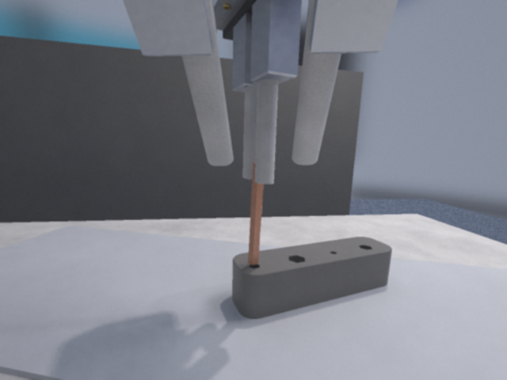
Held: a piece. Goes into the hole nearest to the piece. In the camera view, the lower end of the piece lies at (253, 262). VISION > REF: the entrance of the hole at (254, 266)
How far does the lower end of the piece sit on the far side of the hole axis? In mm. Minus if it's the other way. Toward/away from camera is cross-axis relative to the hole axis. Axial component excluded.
-0.3
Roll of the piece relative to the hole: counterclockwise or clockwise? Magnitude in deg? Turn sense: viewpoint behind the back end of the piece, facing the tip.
Unclear from this view: probably between 7° clockwise and 33° counterclockwise. I'd look again from closer, or from another side.
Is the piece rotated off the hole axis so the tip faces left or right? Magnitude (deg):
left, 1°
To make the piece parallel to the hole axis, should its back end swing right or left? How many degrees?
left, 1°
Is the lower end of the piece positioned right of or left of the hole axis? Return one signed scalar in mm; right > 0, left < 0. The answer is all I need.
-1.0
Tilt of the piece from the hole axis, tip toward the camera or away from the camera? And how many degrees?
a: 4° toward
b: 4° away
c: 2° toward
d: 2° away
b
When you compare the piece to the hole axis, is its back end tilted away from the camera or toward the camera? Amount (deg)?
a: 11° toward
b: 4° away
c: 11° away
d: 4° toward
d
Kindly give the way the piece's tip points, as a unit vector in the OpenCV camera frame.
[-0.06, 0.97, 0.25]
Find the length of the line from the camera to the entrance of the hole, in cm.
19.7 cm
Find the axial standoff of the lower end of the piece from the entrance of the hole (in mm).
2.9 mm
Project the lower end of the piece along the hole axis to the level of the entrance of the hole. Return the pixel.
(253, 266)
